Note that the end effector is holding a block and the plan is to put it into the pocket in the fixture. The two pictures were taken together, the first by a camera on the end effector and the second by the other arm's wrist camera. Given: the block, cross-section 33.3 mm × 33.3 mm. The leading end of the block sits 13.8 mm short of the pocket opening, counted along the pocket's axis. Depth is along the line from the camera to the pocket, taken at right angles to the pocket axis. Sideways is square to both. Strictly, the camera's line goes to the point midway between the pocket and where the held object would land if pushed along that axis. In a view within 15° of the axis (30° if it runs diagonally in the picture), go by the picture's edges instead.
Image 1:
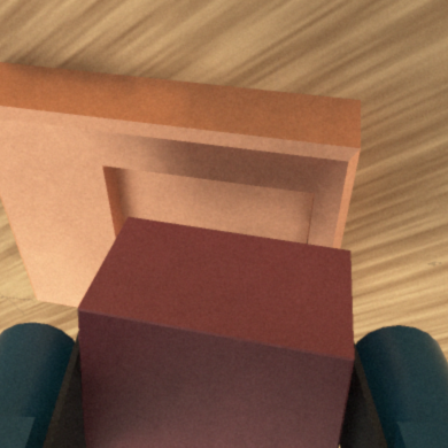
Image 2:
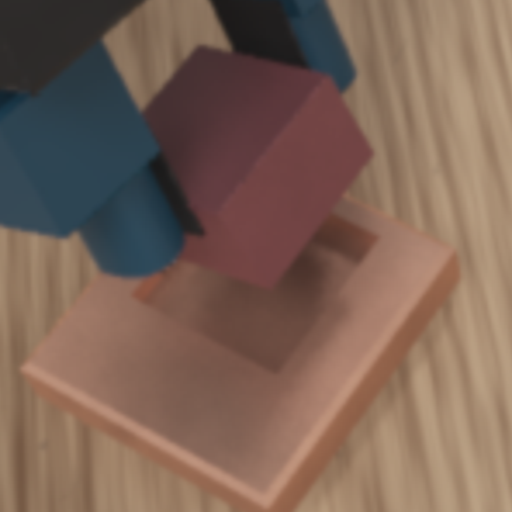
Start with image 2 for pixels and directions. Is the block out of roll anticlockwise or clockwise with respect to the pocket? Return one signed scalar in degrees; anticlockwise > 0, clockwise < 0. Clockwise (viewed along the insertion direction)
0

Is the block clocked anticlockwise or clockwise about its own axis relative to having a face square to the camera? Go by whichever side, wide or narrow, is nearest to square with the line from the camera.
anticlockwise

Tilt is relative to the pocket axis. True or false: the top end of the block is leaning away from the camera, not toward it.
True

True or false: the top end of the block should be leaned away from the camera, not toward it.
False

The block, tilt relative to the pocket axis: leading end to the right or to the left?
right

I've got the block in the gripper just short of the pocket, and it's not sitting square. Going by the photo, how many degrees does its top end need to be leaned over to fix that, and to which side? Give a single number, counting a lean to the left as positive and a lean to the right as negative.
-11°

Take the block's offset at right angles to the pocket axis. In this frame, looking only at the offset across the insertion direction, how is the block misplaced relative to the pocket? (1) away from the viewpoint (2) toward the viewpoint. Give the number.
1

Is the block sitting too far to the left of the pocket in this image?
No

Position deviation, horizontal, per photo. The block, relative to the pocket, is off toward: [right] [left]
Right
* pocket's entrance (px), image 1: (207, 244)
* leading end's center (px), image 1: (229, 320)
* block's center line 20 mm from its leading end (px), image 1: (205, 427)
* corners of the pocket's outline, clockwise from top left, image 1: (102, 165), (314, 193), (297, 313), (123, 284)
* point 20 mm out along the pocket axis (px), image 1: (183, 351)
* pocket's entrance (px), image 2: (256, 266)
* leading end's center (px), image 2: (259, 201)
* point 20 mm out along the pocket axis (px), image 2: (234, 208)
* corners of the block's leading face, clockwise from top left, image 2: (248, 120), (375, 154), (271, 290), (145, 248)
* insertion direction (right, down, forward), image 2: [0.06, 0.50, 0.86]
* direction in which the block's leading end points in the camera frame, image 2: [0.33, 0.60, 0.73]
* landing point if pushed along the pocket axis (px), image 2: (273, 241)
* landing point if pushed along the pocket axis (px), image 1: (242, 248)
